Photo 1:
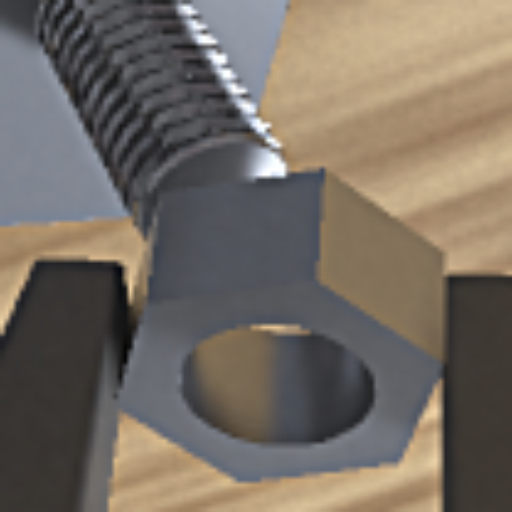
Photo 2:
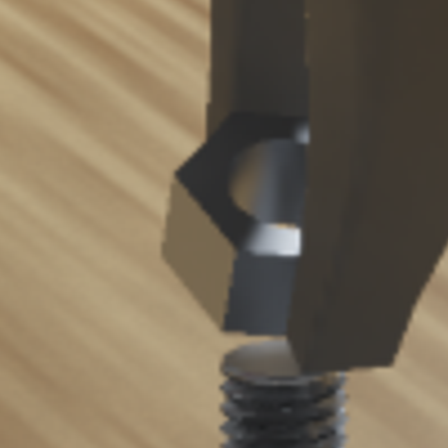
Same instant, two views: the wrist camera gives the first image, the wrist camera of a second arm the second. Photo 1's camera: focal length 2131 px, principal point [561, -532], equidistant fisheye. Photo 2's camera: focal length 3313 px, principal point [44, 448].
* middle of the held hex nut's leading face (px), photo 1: [285, 272]
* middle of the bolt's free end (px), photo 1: [215, 201]
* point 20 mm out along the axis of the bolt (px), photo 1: [362, 447]
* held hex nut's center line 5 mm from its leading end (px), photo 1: [280, 339]
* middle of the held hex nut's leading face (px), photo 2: [280, 269]
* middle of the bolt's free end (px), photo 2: [283, 357]
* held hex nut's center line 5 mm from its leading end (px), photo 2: [289, 219]
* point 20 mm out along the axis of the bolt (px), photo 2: [281, 101]
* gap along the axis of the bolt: 7 mm
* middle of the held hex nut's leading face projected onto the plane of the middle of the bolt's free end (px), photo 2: [281, 351]
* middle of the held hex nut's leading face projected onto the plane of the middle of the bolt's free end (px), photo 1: [240, 198]
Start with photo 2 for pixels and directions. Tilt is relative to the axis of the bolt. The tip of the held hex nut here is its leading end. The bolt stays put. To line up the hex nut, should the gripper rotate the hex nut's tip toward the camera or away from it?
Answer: Rotate the tip 25.5° toward the camera.
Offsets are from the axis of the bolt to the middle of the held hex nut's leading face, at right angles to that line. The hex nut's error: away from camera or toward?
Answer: Away from the camera.
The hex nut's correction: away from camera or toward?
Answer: Toward the camera.
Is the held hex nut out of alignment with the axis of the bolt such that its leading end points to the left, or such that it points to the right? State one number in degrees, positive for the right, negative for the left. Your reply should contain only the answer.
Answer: -8.3
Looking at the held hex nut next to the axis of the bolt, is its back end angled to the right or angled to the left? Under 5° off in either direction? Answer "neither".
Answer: right
